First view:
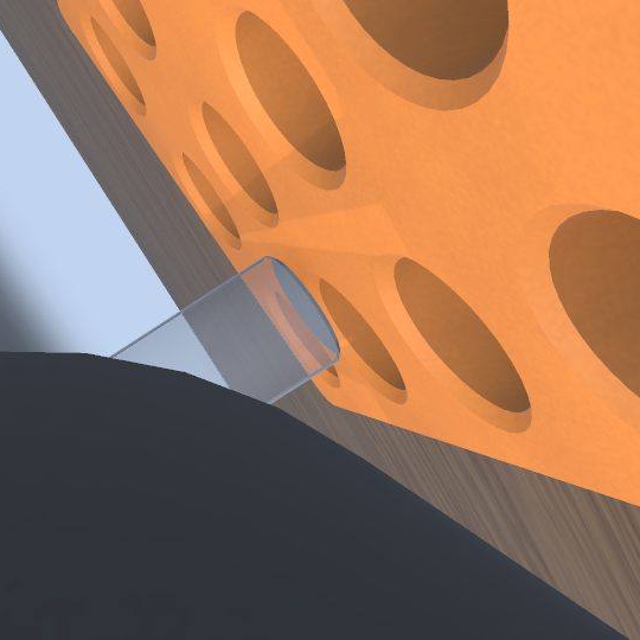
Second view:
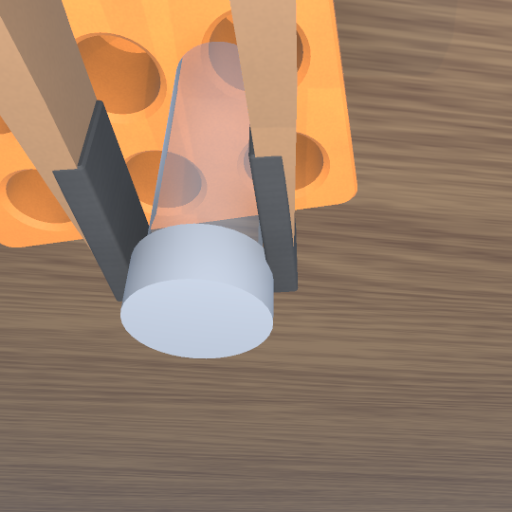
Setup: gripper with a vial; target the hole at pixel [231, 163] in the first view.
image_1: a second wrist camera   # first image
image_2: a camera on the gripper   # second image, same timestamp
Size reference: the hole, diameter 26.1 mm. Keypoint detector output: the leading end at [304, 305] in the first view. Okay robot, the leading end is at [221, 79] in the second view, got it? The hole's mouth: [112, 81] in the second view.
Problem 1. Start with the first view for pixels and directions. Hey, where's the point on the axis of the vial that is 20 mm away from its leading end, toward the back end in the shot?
[218, 360]

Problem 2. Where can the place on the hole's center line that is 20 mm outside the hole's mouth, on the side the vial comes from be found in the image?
[146, 221]

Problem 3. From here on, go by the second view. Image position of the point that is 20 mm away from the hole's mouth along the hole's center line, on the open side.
[99, 126]

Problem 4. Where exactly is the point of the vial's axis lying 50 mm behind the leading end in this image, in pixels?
[208, 216]

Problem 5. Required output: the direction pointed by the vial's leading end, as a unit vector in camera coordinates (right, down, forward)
[-0.01, -0.79, 0.62]

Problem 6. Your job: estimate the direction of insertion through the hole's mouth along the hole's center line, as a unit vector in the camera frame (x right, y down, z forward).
[-0.02, -0.77, 0.64]

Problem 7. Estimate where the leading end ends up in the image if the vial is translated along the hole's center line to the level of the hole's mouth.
[222, 72]

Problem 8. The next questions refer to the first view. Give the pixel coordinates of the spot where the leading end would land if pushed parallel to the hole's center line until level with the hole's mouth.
[319, 296]

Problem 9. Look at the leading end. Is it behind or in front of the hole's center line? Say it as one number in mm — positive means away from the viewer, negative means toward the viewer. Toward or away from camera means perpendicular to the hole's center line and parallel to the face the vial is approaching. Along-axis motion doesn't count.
3.2

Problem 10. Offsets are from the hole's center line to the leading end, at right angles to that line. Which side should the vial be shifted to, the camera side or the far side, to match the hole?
The camera side, 3.2 mm.

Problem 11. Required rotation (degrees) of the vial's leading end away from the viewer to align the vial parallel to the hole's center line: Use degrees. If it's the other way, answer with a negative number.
1.8

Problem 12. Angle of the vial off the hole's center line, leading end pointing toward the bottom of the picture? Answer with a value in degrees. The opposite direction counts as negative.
1.0

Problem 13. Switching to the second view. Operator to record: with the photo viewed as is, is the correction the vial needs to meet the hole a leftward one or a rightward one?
Leftward

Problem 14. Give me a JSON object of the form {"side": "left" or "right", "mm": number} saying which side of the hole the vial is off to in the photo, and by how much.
{"side": "right", "mm": 28.8}
